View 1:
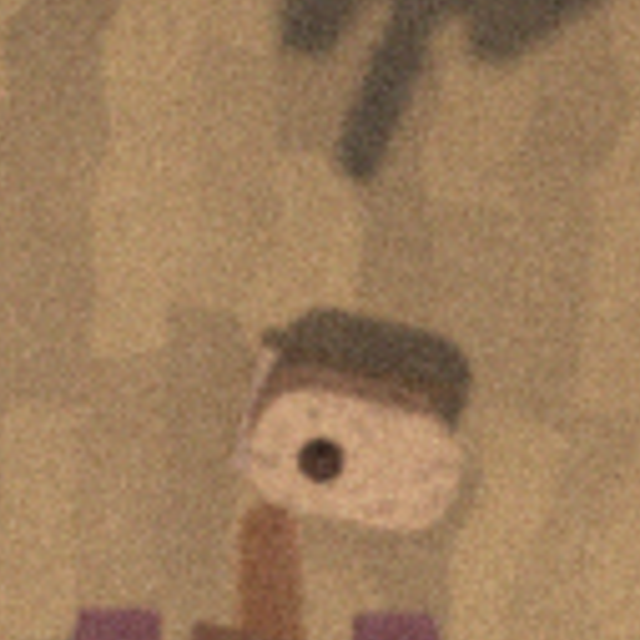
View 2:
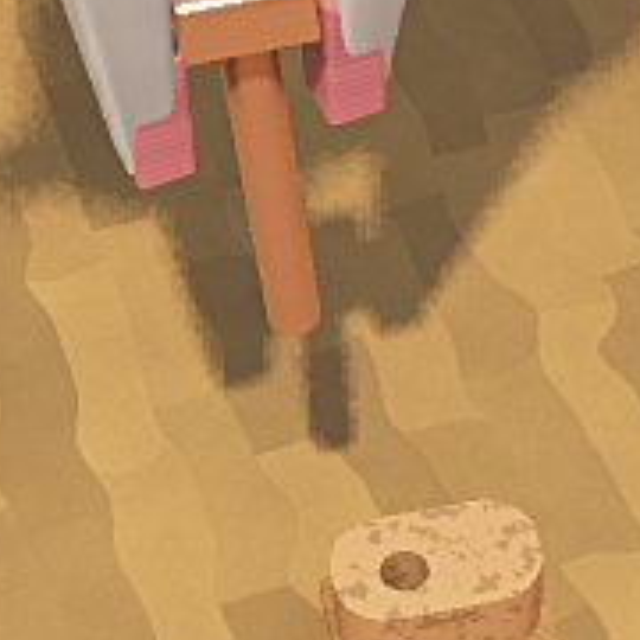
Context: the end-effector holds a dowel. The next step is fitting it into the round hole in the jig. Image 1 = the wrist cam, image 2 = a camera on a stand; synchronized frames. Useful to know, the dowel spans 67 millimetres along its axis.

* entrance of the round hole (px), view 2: (404, 571)
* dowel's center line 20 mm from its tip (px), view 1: (268, 587)

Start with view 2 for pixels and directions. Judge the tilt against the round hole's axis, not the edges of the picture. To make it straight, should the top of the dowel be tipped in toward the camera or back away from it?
It should be tipped 3 degrees in toward the camera.

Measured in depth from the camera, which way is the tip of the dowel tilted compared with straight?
Toward the camera
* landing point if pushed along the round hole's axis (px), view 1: (256, 401)
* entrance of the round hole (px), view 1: (321, 460)

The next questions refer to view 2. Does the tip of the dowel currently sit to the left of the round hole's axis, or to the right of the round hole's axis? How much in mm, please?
14.1 mm left

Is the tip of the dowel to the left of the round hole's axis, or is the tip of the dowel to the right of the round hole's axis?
left

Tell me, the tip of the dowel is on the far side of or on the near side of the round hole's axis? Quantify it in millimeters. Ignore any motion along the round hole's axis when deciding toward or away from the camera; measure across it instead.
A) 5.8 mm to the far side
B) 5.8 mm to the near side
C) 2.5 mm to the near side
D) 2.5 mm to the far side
A

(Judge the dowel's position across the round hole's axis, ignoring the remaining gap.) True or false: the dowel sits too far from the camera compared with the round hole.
True
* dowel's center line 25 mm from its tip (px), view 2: (273, 194)
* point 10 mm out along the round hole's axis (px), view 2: (402, 536)
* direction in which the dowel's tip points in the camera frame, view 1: [0.04, -0.38, 0.93]
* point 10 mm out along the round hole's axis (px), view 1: (325, 479)
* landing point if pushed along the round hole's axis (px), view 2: (319, 550)
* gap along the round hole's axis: 60.2 mm
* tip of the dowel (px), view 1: (268, 533)
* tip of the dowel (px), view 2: (294, 316)

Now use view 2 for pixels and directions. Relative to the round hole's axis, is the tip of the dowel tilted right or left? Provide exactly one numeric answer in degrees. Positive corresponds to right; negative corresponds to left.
3

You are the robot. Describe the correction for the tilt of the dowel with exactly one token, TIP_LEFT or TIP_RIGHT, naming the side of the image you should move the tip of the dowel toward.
TIP_LEFT

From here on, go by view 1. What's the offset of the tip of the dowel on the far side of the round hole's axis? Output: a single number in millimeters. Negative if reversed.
-12.1
